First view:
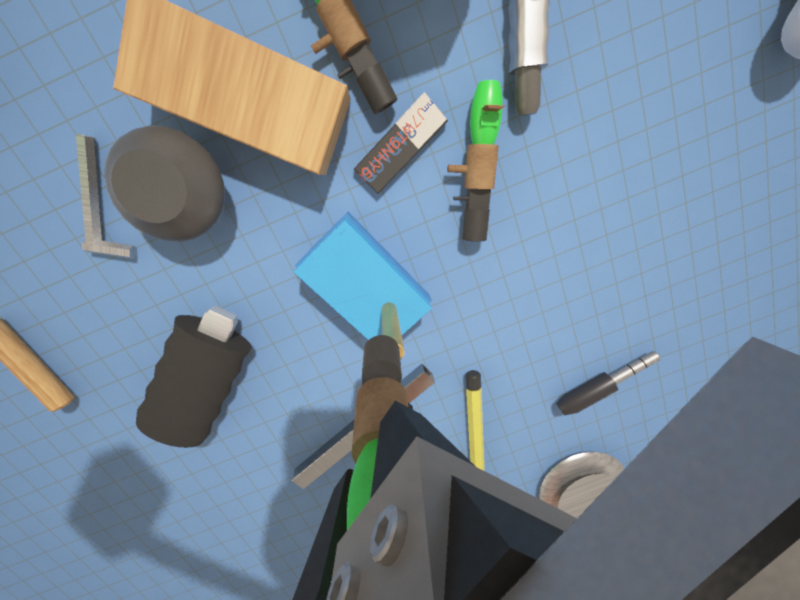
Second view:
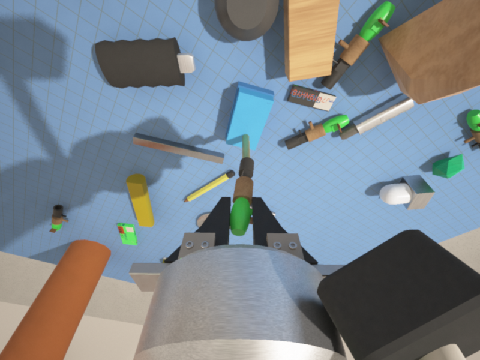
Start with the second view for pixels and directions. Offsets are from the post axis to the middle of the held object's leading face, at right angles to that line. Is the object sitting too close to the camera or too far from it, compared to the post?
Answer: Too close

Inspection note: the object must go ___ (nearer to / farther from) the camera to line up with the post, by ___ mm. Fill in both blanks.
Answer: Farther from, 5.7 mm

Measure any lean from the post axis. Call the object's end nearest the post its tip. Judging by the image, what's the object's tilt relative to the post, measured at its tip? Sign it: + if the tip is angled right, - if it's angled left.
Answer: 6°

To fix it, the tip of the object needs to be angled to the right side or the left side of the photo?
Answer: It needs to be angled to the left side.

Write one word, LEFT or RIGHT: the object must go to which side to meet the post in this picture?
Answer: LEFT

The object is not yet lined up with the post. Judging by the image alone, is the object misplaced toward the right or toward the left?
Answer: Toward the right

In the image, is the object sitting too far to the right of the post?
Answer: Yes

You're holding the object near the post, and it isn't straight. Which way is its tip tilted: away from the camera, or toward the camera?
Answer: toward

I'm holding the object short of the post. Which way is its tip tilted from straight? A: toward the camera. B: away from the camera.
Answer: A
